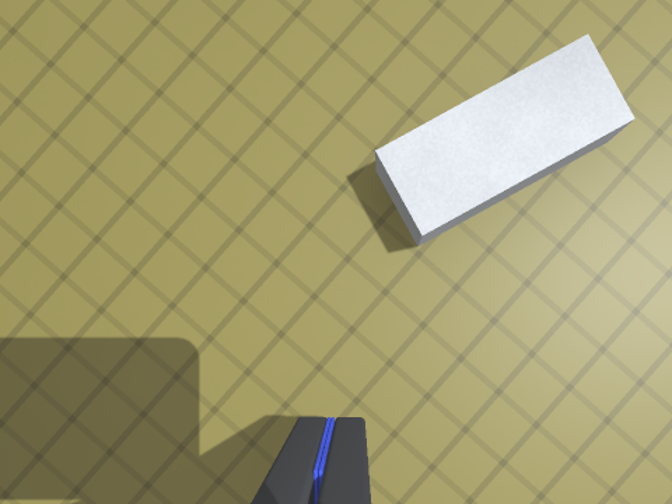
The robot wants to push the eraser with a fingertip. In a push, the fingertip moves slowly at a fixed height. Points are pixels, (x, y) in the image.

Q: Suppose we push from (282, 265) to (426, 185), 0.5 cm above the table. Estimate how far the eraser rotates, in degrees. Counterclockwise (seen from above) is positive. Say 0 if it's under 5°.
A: 0
